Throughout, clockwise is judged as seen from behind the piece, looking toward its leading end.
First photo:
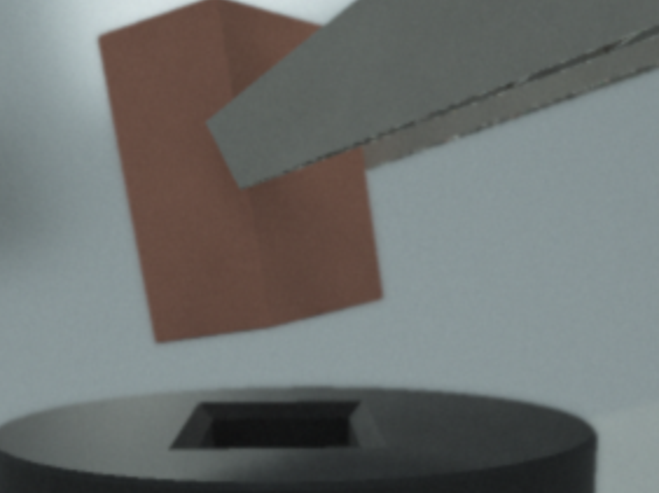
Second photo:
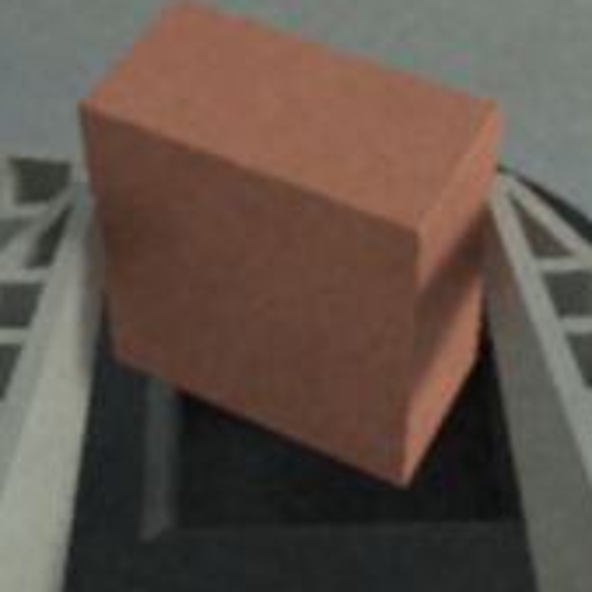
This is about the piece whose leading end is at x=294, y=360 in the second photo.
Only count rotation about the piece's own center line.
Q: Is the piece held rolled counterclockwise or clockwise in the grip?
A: clockwise
